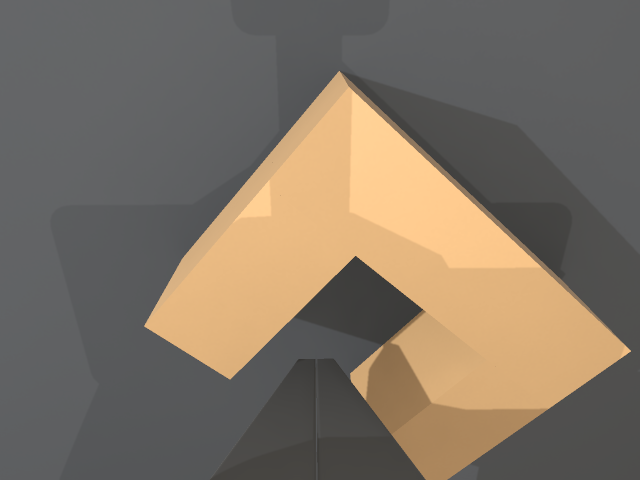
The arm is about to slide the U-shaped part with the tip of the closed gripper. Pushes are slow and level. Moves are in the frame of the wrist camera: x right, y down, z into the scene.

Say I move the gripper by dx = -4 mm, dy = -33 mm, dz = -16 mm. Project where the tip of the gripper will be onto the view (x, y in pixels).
[298, 238]

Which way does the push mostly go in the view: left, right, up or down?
up

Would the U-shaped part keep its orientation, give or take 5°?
No
